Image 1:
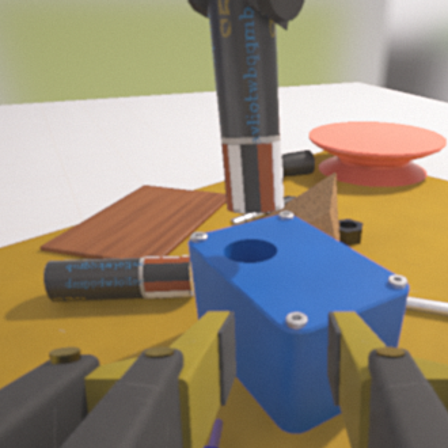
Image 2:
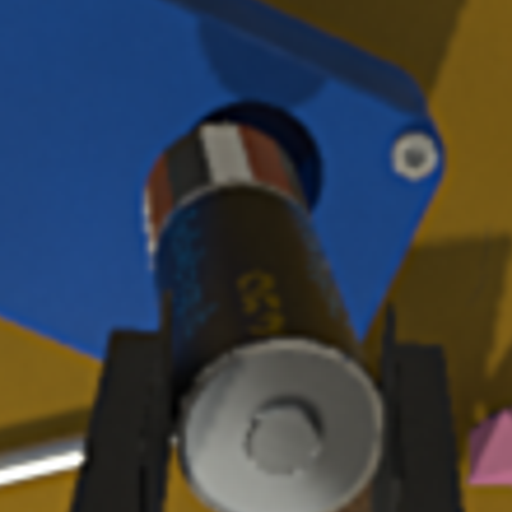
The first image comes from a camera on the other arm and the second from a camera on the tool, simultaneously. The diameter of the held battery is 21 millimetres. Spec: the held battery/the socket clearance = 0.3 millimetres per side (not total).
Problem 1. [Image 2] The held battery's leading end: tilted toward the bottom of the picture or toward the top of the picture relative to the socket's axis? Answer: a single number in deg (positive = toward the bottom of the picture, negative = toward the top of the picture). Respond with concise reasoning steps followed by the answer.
Leading end at (221, 198)
50 mm back along its center line: (260, 352)
If it were straight, that would be at (199, 300)
The difference has a component of 54.6 px toward the bottom of the picture
At about 8.85 px/mm, that's 54.6 / 8.85 = 6.2 mm
Its rear end leans asin(6.2 / 50) = 7° that way, so its leading end points toward the top of the picture
Final answer: -7
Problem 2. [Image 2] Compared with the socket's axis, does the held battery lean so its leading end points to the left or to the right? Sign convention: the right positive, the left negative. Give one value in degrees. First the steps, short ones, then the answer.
Leading end at (221, 198)
50 mm back along its center line: (260, 352)
If it were straight, that would be at (199, 300)
The difference has a component of 59.4 px to the right
At about 9.25 px/mm, that's 59.4 / 9.25 = 6.4 mm
Its rear end leans asin(6.4 / 50) = 7° that way, so its leading end points to the left
Final answer: -7
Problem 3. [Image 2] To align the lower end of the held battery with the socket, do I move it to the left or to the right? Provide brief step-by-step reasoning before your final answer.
Leading end at (221, 198), socket at (250, 174)
Gap along the axis ≈ 18.3 mm
Pushed straight in, it lands at (227, 170)
Its miss has a component of 22.9 px to the left
Scale that way ≈ 6.84 px/mm
Offset = 22.9 / 6.84 = 3.3 mm
Final answer: right
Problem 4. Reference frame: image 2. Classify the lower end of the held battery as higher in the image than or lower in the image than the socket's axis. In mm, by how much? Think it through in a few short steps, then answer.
Leading end at (221, 198), socket at (250, 174)
Gap along the axis ≈ 18.3 mm
Pushed straight in, it lands at (227, 170)
Its miss has a component of 3.5 px toward the top of the picture
Scale that way ≈ 6.75 px/mm
Offset = 3.5 / 6.75 = 0.5 mm
Final answer: higher, 0.5 mm
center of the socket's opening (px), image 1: (250, 250)
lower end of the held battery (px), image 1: (255, 208)
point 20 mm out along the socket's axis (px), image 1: (248, 201)
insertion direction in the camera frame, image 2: [0.01, -0.31, 0.95]
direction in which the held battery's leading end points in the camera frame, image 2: [-0.12, -0.43, 0.90]
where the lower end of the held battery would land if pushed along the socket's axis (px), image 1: (256, 253)
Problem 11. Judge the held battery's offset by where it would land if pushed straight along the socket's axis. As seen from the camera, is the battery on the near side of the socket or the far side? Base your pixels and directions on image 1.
near
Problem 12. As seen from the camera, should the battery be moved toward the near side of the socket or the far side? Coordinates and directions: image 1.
far
